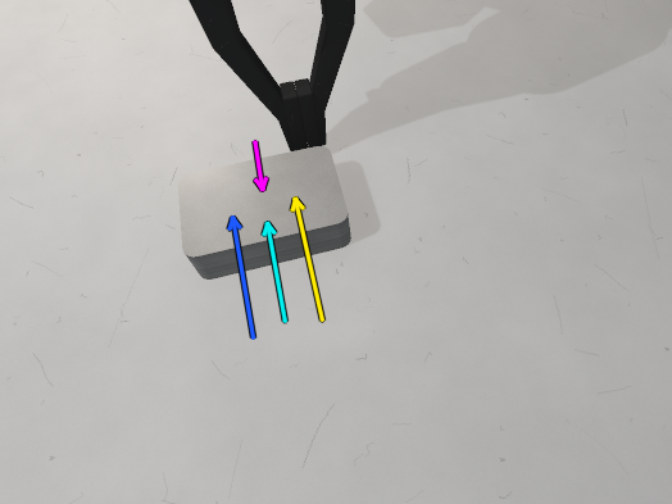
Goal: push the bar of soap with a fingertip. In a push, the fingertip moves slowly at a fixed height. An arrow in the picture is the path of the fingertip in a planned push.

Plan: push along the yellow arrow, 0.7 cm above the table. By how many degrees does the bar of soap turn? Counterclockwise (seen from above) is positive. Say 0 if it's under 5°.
25
